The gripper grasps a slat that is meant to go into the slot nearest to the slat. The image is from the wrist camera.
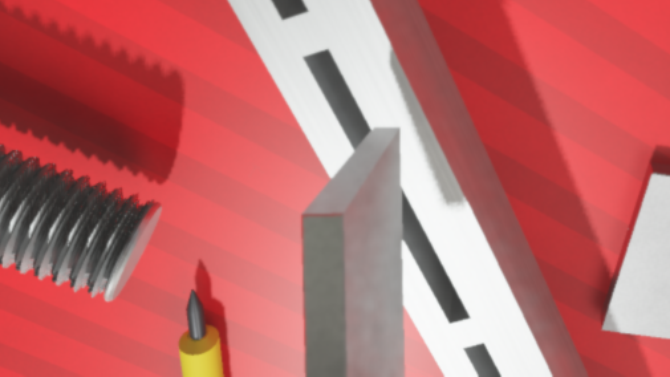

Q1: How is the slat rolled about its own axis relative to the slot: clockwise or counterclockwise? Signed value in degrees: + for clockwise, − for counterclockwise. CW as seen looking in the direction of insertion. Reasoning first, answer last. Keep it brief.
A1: Across its leading end, its midline runs from (378, 322) to (404, 321)
Matched to the slot, that would run from (379, 326) to (403, 317)
So it's rolled about 19° clockwise
Answer: +19

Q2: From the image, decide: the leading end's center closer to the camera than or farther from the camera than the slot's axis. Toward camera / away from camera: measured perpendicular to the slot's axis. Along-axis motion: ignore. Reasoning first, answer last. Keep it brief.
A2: Leading end at (391, 321), slot at (395, 200)
Gap along the axis ≈ 18.6 mm
Pushed straight in, it lands at (407, 237)
Its miss has a component of 34.6 px farther from the camera
Scale that way ≈ 4.47 px/mm
Offset = 34.6 / 4.47 = 7.7 mm
Answer: Farther

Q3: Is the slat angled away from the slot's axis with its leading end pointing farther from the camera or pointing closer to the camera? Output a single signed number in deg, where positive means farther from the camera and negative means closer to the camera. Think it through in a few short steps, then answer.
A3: If it were straight, the slat would be seen about 49° from end-on
It's seen about 25° from end-on
Its tail end leans 49 - 25 = 24° closer to the camera, so its leading end points farther from the camera
Answer: +24

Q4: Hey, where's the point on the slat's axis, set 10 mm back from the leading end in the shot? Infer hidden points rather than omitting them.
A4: (381, 353)

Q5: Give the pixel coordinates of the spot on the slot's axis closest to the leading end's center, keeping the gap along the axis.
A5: (376, 281)
